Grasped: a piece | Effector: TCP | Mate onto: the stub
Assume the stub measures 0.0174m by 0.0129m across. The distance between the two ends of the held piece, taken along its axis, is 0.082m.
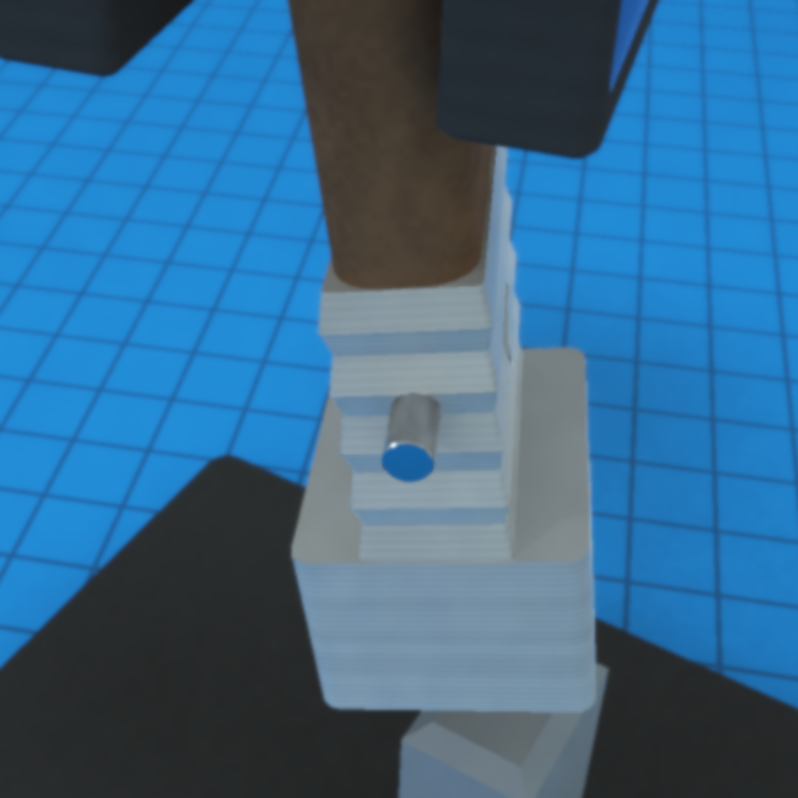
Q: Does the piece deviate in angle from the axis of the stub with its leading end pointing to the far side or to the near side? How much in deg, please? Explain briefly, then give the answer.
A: If it were straight, the piece would be seen about 41° from end-on
It's seen about 45° from end-on
Its upper end leans 45 - 41 = 4° to the far side, so its leading end points to the near side
=> Near side, 4 degrees
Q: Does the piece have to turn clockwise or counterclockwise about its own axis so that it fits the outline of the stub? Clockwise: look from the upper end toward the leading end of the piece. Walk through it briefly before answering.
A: Across its leading end, its midline runs from [344, 592] to [593, 591]
Matched to the stub, that would run from [361, 556] to [582, 631]
So it's rolled about 24° counterclockwise
=> Clockwise
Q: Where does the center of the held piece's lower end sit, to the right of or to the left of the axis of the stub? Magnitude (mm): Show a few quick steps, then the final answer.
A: Leading end at [466, 591], stub at [509, 690]
Gap along the axis ≈ 13.0 mm
Pushed straight on, it lands at [458, 683]
Its miss has a component of 51.6 px left
Scale that way ≈ 10.87 px/mm
Offset = 51.6 / 10.87 = 4.7 mm
=> Left, 4.7 mm
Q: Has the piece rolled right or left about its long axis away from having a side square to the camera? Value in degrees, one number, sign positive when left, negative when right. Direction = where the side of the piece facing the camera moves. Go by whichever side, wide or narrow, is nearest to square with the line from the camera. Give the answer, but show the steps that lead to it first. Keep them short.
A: Across its leading end, its midline runs from [344, 592] to [593, 591]
Square to the camera, that would run from [342, 605] to [591, 578]
So it's rolled about 9° left
=> 9
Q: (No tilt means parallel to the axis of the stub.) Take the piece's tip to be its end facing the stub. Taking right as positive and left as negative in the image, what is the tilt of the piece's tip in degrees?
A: 9°
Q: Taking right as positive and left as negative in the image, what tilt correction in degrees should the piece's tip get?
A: -9°
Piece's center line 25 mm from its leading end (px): [437, 357]
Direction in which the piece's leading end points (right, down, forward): [0.14, 0.81, 0.56]
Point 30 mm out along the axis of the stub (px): [540, 455]
